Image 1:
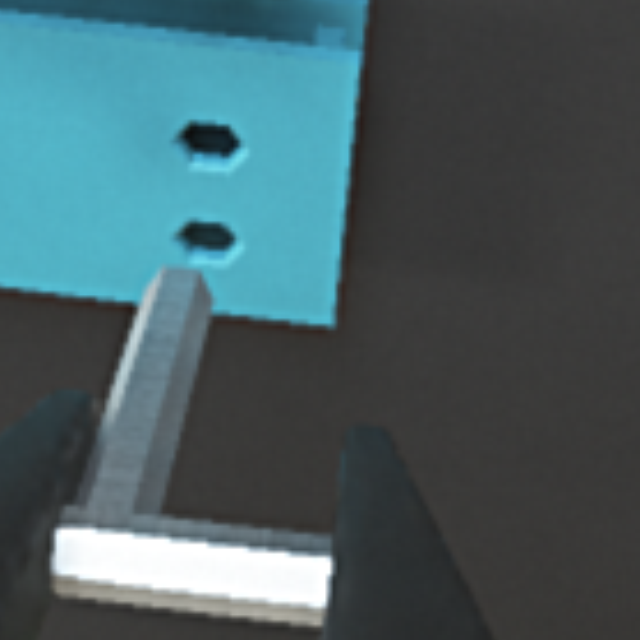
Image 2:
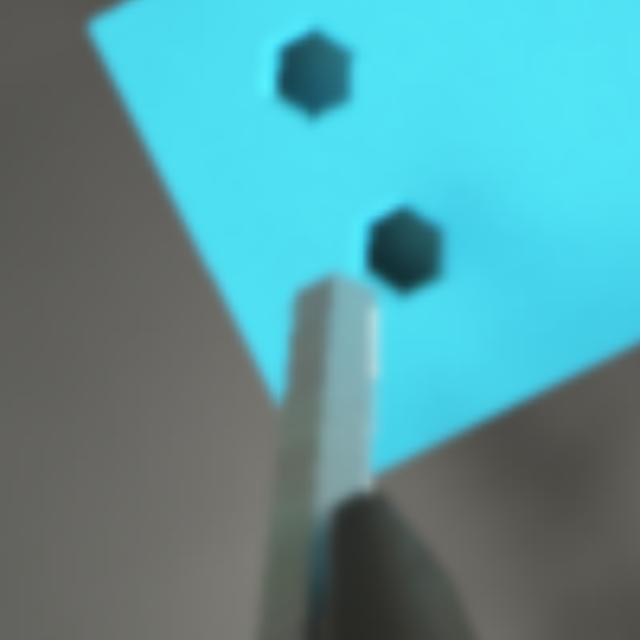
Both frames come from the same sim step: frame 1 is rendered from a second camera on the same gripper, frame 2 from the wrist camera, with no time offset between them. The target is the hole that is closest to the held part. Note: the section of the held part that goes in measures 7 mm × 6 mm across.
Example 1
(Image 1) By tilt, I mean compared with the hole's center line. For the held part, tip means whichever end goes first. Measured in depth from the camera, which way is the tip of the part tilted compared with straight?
Away from the camera
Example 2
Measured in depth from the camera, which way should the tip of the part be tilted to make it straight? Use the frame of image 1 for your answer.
Toward the camera
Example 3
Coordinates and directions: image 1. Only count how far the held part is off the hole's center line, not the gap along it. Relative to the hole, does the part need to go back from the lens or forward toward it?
Back from the lens, 2.6 mm.
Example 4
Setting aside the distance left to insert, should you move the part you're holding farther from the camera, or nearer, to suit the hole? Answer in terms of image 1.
Farther
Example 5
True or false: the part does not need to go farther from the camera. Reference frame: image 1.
False
